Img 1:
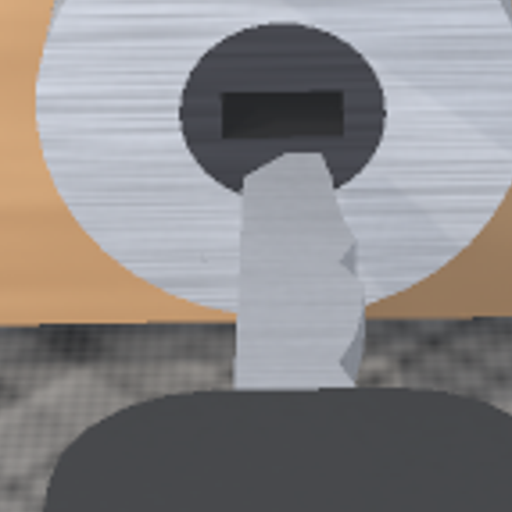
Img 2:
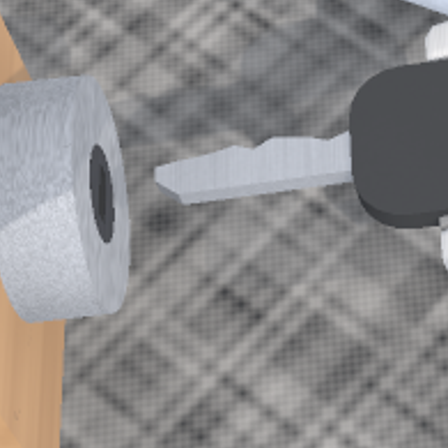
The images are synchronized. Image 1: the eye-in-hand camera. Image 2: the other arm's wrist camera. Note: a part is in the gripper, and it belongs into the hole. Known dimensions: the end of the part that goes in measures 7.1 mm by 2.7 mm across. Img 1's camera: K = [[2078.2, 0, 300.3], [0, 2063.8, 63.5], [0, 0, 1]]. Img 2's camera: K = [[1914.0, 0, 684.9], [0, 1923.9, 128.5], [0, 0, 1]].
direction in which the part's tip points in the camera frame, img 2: [-0.99, 0.13, -0.05]
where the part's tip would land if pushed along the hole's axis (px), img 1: (302, 115)
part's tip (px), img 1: (303, 173)
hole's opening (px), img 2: (102, 193)
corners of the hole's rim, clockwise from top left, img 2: (99, 162), (105, 175), (104, 225), (98, 212)

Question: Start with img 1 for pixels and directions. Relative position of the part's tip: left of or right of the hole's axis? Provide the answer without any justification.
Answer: right

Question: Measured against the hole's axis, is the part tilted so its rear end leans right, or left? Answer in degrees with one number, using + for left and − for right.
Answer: 0

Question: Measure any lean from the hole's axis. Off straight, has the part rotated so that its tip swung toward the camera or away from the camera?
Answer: Away from the camera

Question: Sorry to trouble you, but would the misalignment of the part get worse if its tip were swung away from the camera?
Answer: Yes
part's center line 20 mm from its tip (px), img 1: (305, 355)
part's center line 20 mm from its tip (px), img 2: (309, 159)

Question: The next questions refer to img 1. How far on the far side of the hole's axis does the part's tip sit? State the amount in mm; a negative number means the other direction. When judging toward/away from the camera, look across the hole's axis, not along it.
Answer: +0.1
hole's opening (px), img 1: (282, 114)
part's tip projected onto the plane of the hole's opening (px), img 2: (102, 186)
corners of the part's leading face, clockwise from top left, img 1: (285, 153), (320, 153), (321, 192), (286, 192)
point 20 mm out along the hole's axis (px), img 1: (281, 291)
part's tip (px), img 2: (157, 179)

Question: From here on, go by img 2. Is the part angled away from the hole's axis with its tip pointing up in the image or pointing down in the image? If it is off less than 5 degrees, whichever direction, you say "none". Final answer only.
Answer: none

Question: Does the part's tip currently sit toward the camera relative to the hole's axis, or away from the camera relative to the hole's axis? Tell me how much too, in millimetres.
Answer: 0.7 mm away

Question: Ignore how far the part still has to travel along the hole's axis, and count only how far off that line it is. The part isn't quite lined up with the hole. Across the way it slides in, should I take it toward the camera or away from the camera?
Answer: toward
